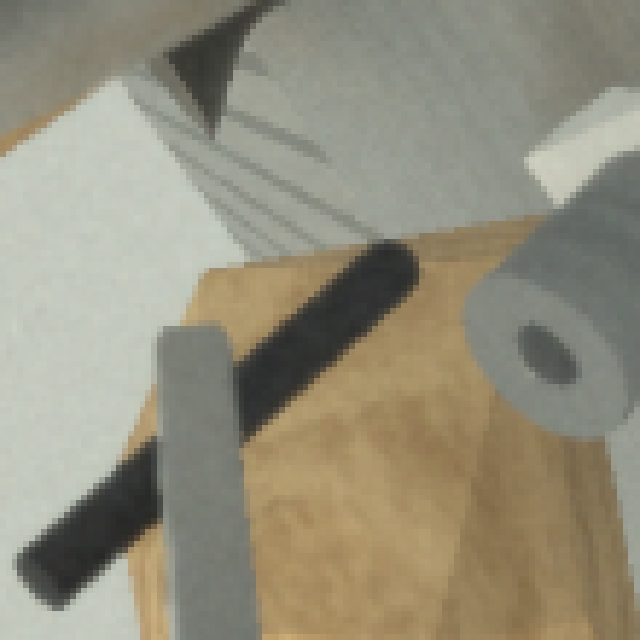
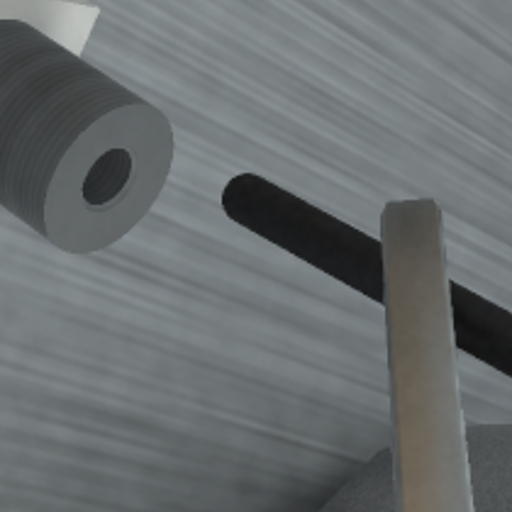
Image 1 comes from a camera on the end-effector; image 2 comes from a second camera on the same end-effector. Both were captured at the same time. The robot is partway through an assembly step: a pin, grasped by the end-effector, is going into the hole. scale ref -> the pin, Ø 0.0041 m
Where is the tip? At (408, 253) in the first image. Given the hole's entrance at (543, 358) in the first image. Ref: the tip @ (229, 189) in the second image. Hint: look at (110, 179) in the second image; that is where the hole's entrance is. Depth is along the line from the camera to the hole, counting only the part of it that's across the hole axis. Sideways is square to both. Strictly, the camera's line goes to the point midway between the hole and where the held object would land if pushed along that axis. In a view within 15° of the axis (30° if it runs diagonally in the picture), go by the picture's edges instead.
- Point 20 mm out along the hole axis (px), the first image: (355, 548)
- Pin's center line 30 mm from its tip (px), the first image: (81, 544)
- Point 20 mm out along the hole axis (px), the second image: (293, 306)
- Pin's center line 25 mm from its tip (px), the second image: (469, 322)
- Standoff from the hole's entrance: 3 mm
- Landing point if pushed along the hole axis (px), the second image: (205, 172)
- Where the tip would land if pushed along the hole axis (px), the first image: (435, 229)
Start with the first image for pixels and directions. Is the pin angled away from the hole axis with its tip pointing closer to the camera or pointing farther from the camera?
Closer
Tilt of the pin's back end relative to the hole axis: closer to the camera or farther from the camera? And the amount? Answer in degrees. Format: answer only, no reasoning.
Farther, 4°
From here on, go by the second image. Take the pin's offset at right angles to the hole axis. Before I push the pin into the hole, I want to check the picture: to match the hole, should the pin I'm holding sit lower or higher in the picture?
lower
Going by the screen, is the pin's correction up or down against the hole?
The correction is down on the screen.
